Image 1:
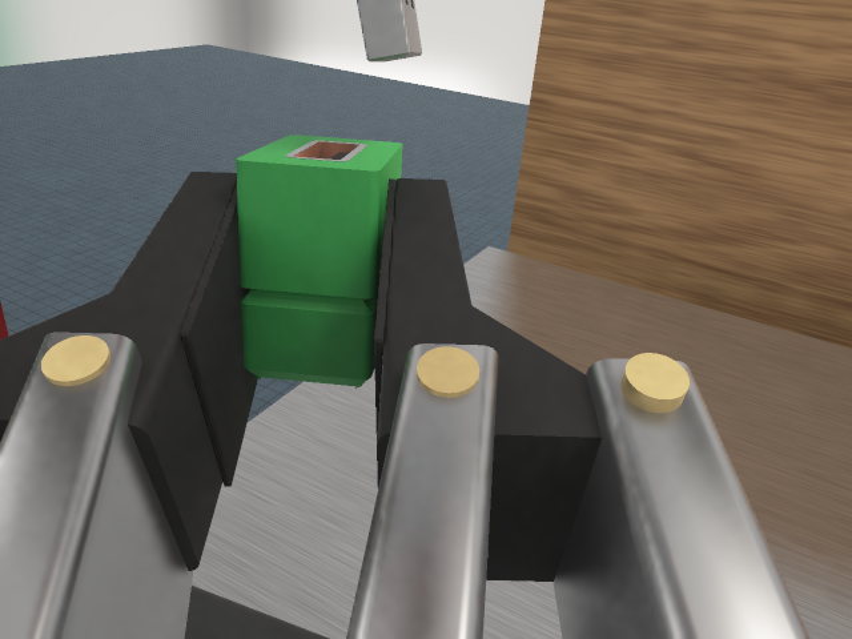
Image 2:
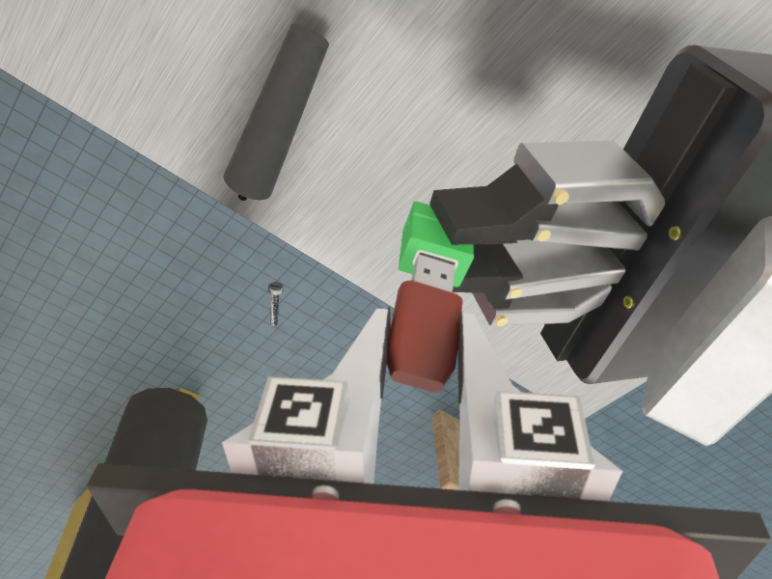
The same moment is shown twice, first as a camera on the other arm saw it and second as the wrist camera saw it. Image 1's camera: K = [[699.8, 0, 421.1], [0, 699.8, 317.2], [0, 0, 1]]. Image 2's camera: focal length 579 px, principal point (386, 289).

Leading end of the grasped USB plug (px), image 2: (435, 263)
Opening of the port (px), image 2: (435, 262)

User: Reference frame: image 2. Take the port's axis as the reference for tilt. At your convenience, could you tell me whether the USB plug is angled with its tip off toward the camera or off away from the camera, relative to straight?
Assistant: Toward

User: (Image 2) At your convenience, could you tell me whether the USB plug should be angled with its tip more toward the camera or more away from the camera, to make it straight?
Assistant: Away
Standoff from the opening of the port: 0.0099 m
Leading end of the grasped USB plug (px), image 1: (396, 58)
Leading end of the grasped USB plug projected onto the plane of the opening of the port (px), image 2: (435, 245)

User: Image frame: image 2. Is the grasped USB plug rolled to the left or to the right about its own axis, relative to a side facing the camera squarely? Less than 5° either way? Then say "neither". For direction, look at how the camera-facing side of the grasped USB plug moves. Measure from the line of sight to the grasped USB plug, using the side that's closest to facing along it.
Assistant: Right
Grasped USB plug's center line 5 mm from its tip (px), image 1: (388, 8)
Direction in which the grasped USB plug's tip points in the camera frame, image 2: [0.16, -0.78, 0.60]
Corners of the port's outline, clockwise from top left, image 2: (419, 251), (455, 262), (450, 273), (414, 263)
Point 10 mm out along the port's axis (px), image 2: (434, 282)

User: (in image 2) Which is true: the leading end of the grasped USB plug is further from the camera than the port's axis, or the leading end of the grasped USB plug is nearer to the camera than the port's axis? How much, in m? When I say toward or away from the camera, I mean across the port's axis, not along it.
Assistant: 0.0071 m nearer

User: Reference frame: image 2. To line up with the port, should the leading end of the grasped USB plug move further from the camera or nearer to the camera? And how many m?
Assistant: 0.0071 m further

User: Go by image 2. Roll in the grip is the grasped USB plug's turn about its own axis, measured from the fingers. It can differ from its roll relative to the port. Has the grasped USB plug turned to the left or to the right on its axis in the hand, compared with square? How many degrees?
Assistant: 17° right
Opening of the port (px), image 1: (329, 150)
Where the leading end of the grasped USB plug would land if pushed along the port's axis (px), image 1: (392, 152)

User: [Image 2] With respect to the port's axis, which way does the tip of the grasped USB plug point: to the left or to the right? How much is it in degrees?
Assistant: 5° right

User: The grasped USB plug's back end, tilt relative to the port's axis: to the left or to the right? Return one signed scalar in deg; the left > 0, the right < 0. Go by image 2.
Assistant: 5
